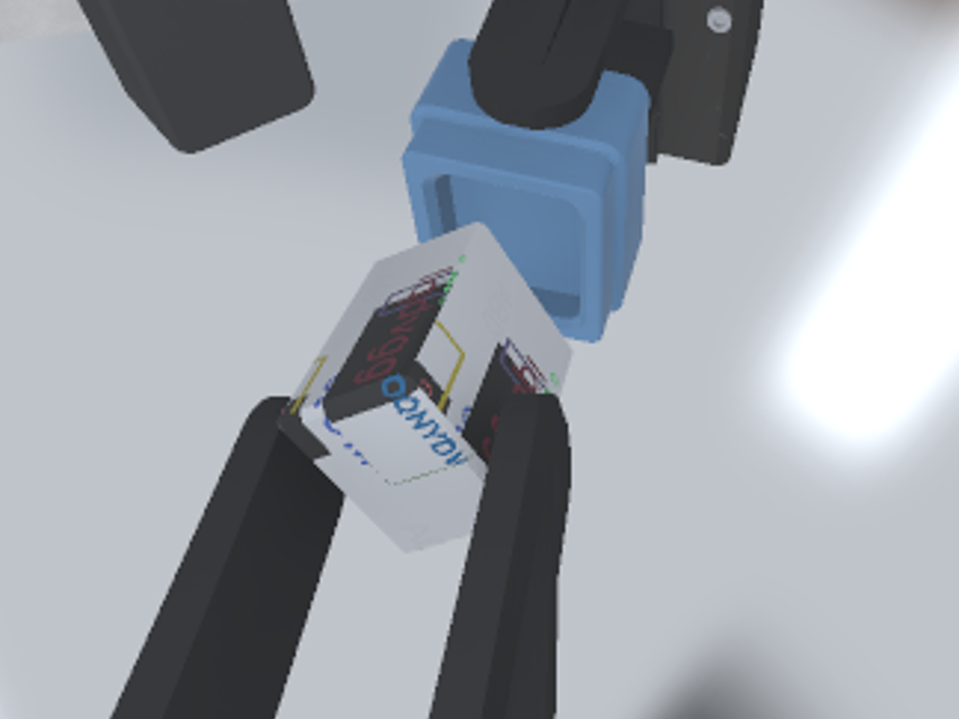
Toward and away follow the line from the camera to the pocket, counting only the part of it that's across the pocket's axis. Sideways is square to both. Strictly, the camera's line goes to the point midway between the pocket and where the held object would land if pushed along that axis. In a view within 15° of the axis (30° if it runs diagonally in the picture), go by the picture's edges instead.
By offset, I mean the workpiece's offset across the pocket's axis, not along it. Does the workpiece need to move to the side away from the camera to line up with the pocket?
Yes
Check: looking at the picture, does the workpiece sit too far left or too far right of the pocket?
Too far left
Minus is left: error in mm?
-1.3 mm
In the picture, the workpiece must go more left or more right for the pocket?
More right
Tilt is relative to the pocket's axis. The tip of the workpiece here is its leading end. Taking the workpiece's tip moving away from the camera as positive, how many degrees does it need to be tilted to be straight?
-15°
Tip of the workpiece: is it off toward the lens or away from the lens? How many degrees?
Away from the lens, 15°
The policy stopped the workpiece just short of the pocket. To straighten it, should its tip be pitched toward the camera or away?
Its tip should be pitched toward the camera.
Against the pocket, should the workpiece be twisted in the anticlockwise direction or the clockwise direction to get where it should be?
clockwise
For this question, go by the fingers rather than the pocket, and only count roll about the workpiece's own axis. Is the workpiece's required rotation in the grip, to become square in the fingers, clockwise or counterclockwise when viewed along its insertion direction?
Clockwise
